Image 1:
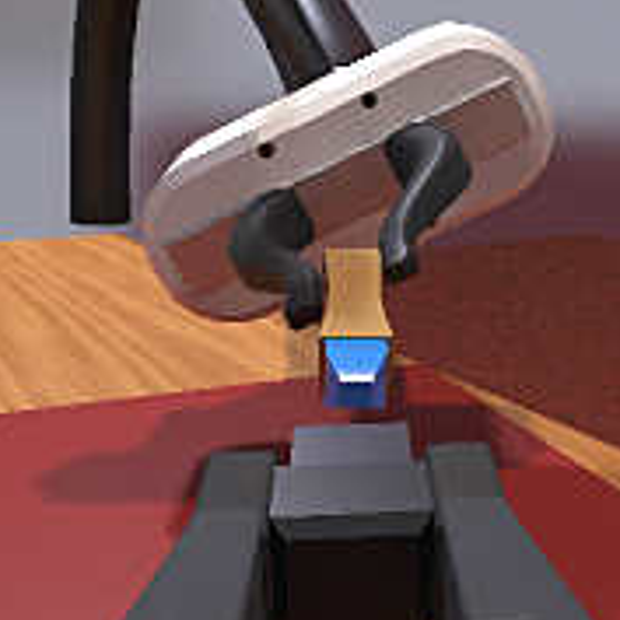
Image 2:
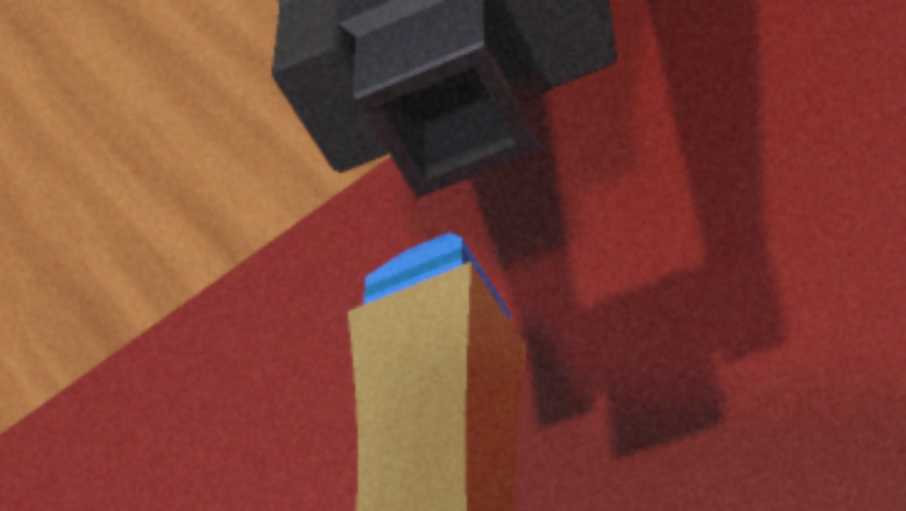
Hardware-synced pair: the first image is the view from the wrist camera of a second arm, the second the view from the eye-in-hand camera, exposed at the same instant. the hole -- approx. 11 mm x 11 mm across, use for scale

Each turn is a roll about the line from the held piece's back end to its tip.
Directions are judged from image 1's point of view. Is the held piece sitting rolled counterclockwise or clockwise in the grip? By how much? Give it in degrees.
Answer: 28 degrees clockwise
